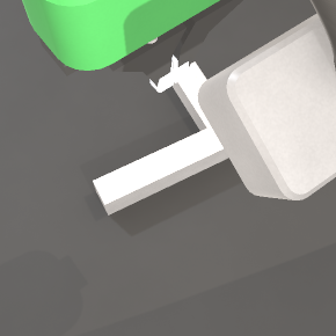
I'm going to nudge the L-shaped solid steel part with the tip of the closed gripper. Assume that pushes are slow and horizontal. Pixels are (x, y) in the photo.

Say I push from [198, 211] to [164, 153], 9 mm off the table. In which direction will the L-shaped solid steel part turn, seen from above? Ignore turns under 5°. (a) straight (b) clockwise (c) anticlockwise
b
